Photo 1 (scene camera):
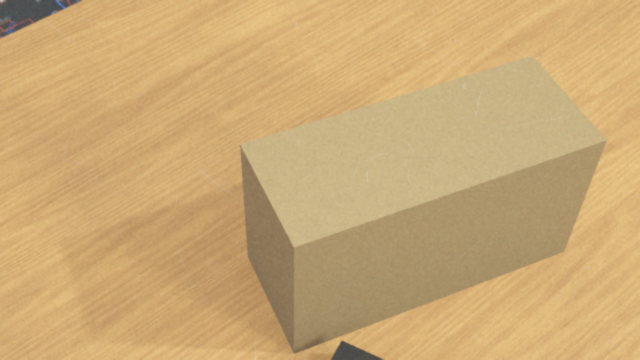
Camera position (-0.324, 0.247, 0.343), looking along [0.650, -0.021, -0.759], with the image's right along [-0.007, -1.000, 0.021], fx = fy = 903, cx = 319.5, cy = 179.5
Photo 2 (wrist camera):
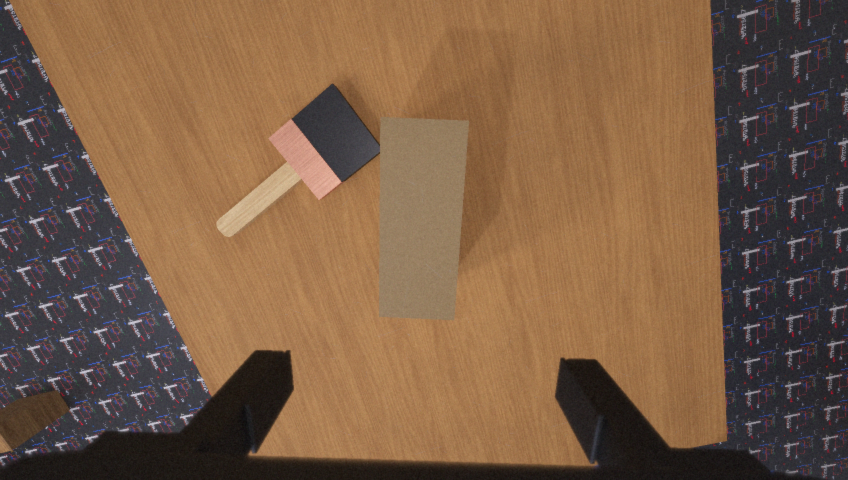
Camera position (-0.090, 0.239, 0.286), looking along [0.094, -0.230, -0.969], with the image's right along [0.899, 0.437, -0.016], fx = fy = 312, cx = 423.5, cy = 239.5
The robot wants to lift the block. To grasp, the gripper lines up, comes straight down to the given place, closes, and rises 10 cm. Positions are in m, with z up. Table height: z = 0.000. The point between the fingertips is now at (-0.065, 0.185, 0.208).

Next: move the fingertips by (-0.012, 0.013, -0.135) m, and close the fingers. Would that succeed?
Yes
